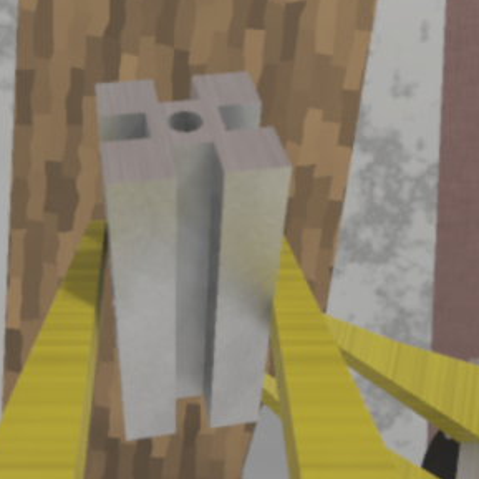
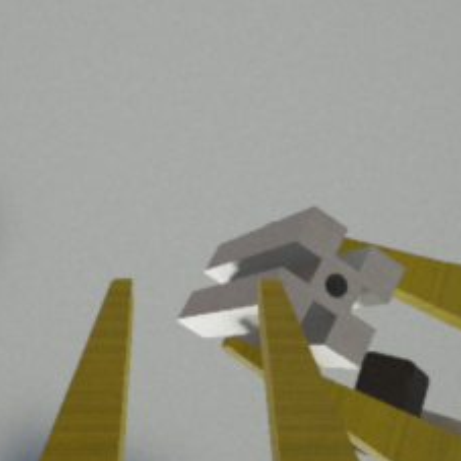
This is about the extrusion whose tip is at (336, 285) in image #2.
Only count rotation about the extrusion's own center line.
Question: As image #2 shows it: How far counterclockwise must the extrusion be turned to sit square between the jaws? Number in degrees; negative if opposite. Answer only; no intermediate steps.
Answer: 9

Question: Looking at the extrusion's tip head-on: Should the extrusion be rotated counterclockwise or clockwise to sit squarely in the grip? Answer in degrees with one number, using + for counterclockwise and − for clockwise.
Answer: 9

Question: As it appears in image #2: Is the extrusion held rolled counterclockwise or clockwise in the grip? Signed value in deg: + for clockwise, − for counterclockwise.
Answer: 9

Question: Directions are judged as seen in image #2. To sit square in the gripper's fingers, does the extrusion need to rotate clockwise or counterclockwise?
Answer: counterclockwise
